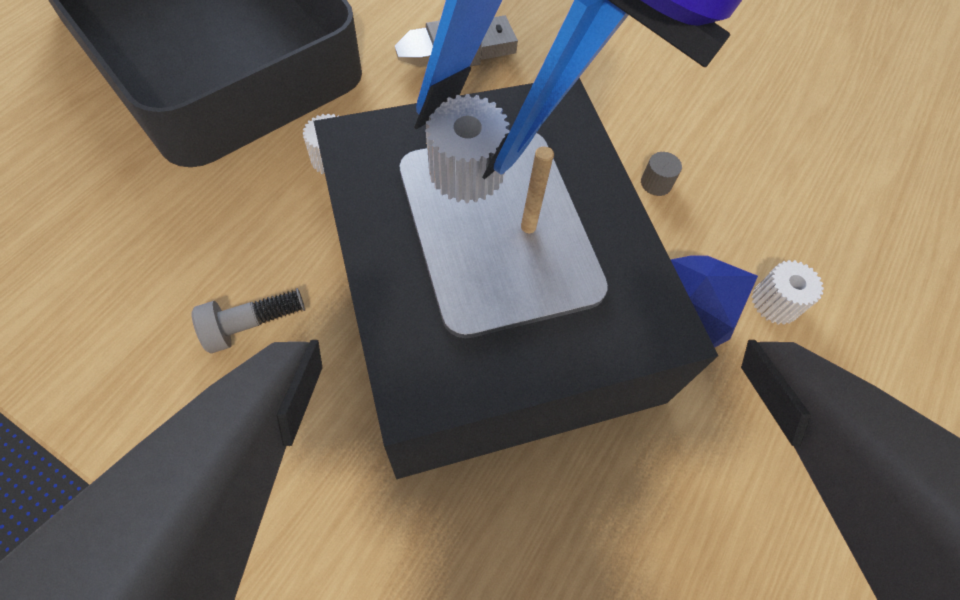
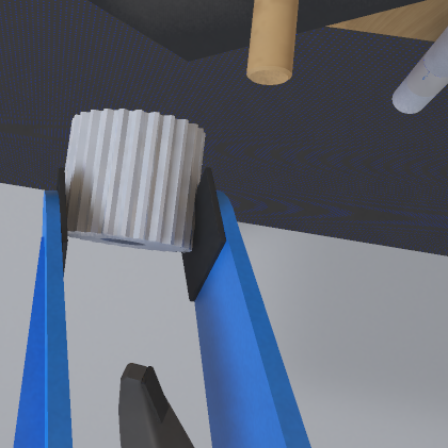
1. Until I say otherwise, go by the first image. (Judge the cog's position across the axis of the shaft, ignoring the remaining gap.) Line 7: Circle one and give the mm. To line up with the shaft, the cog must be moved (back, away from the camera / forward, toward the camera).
Back, away from the camera, 15 mm
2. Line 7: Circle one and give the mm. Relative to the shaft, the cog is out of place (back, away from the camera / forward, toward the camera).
Forward, toward the camera, 15 mm
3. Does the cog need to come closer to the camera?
No.
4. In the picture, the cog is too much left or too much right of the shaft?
Too much left
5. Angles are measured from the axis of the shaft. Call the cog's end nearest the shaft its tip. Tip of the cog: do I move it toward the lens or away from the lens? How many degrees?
Toward the lens, 4°
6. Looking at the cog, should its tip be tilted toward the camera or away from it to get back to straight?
toward
